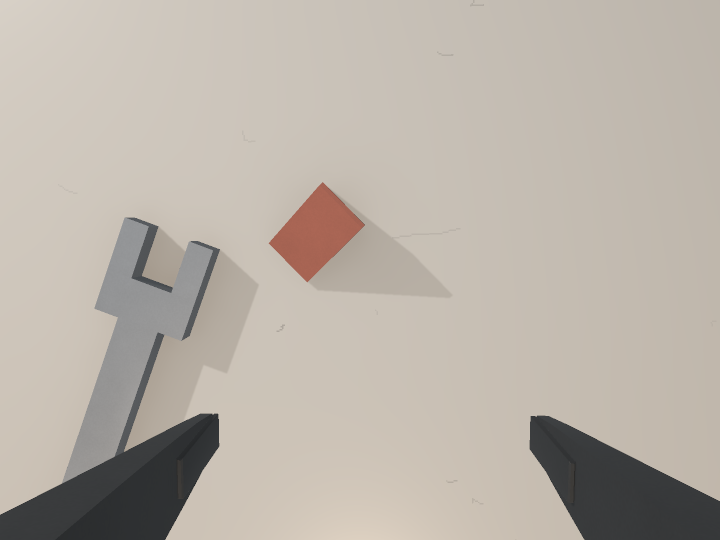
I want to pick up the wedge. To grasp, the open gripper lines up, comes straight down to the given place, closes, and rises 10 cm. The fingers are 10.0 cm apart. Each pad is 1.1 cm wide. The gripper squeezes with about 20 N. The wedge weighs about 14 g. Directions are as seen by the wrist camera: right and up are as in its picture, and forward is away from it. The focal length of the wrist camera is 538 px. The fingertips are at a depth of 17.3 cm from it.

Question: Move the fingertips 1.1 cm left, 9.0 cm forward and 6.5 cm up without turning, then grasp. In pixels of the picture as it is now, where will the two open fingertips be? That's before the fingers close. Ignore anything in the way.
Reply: (244, 242) and (449, 243)

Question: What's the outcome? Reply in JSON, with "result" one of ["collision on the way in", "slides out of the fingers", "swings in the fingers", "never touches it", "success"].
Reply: {"result": "slides out of the fingers"}

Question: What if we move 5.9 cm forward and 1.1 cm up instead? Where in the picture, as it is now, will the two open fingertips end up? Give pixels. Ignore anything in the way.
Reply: (254, 363) and (486, 364)

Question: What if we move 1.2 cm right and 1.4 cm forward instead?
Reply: (264, 418) and (552, 420)
